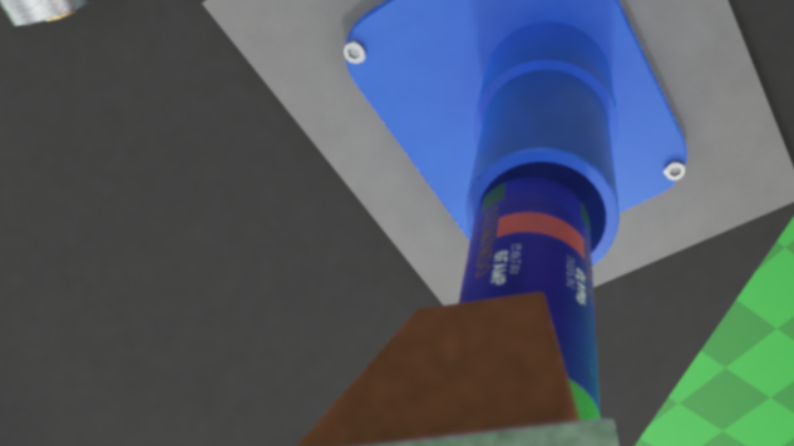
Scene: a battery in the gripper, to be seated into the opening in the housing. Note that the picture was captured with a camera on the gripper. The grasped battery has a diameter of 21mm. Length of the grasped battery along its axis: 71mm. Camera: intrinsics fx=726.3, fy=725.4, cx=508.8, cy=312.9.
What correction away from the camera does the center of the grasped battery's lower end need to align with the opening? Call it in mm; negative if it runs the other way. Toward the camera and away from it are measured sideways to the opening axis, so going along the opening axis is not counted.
-1
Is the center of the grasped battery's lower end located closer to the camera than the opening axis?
No
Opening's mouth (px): x=541, y=220
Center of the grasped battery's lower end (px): x=531, y=228
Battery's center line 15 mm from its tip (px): x=528, y=276
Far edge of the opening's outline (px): x=538, y=273
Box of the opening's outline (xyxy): [477, 161, 606, 273]
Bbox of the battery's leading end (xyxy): [473, 176, 589, 275]
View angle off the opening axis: 31°
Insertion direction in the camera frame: [0.06, -0.62, 0.78]
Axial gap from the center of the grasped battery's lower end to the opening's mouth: 2 mm
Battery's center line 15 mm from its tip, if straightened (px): x=528, y=276
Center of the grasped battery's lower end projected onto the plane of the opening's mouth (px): x=531, y=224
